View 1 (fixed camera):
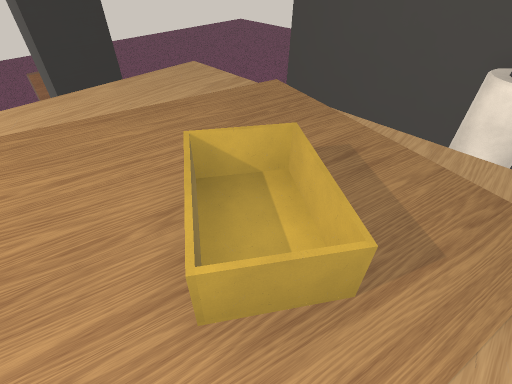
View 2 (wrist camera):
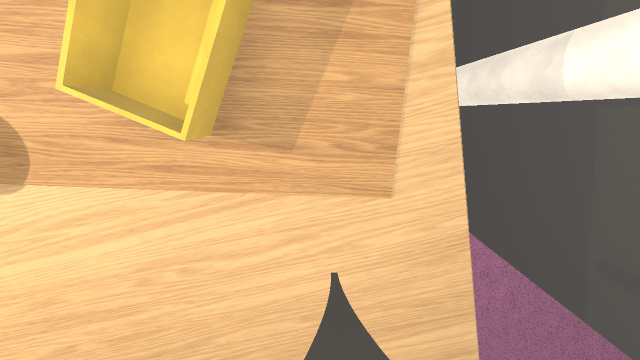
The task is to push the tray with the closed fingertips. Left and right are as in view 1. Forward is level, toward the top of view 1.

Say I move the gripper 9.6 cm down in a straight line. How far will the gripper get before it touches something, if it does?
About 7.9 cm
